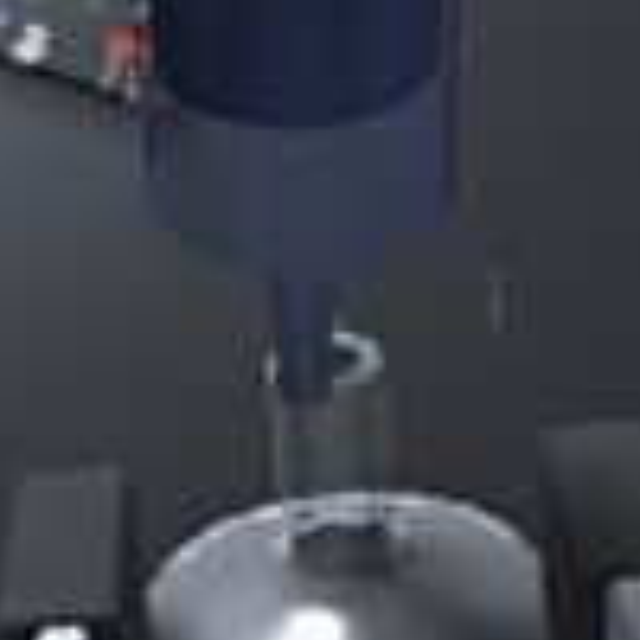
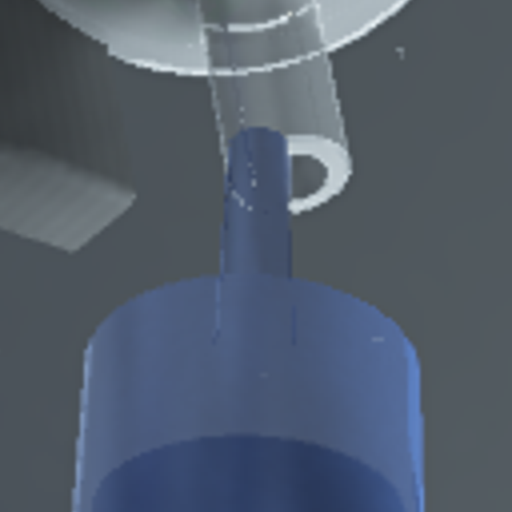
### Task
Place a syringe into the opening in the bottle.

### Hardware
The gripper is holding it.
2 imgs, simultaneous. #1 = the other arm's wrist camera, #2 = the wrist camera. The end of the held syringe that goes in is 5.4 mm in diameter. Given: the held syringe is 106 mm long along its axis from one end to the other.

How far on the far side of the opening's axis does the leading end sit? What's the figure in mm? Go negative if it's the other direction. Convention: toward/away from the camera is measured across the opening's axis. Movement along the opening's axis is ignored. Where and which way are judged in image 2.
-5
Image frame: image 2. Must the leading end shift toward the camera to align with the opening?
No
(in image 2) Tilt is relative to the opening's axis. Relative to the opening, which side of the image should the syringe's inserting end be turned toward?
Left
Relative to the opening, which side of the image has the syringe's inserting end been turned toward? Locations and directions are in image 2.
Right
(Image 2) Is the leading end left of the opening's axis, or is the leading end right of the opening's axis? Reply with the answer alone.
Left
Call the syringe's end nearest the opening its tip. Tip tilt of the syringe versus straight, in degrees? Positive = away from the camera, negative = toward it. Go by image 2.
+6.1°
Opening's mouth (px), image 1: [325, 359]
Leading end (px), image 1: [304, 388]
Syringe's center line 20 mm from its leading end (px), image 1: [299, 181]
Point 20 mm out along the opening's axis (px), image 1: [305, 132]
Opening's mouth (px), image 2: [290, 178]
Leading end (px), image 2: [259, 147]
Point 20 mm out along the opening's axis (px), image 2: [335, 407]
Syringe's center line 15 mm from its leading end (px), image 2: [254, 313]
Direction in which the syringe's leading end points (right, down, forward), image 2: [-0.01, -0.89, 0.45]
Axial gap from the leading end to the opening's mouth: 1 mm
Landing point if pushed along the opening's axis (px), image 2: [257, 141]
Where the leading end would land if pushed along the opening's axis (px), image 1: [305, 394]
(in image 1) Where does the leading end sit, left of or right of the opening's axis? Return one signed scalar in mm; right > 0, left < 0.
-2
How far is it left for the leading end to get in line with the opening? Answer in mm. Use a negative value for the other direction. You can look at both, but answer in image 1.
-2
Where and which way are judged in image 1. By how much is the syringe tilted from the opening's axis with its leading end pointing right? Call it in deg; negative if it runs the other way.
-3.2
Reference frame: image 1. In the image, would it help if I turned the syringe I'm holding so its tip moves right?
Yes
